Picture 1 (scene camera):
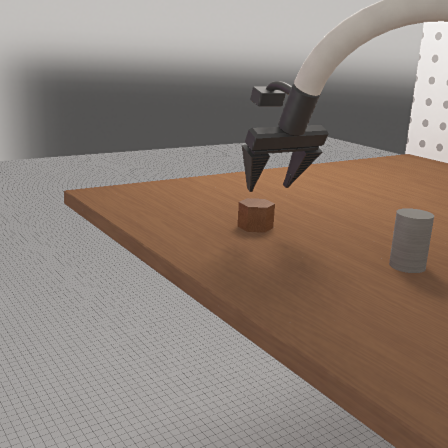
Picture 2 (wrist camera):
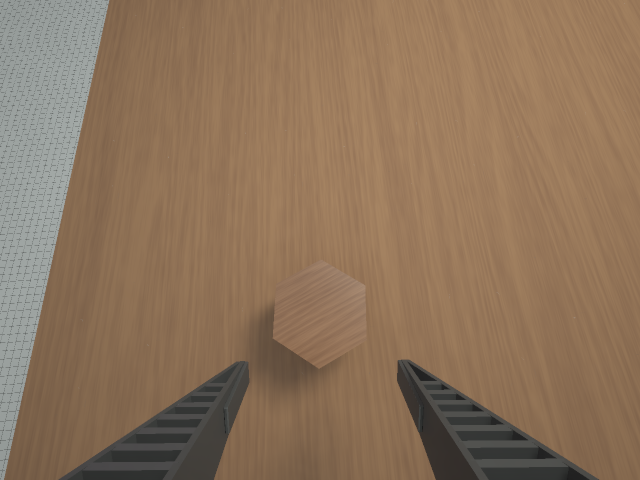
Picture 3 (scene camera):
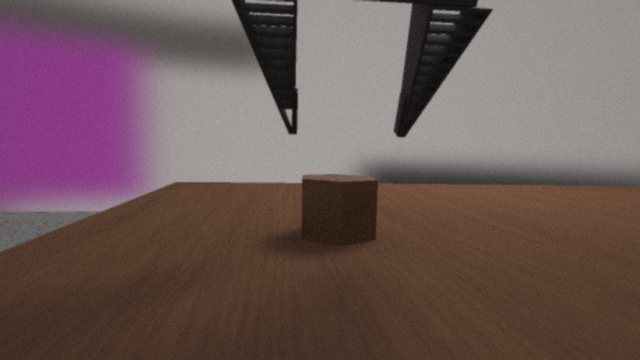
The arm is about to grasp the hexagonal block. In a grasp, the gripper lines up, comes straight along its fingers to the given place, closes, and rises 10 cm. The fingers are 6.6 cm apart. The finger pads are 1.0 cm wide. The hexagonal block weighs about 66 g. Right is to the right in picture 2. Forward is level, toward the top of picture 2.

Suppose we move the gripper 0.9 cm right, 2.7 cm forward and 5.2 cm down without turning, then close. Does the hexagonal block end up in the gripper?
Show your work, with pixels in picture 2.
Open fingertips: (286, 312) and (387, 311)
Their height above the table: 2.4 cm
Way in: a finger hits the hexagonal block at (279, 338).
Answer: No

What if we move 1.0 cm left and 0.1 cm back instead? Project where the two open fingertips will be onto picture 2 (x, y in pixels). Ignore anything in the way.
(227, 375) and (375, 373)

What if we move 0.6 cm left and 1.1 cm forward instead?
(237, 345) and (381, 344)
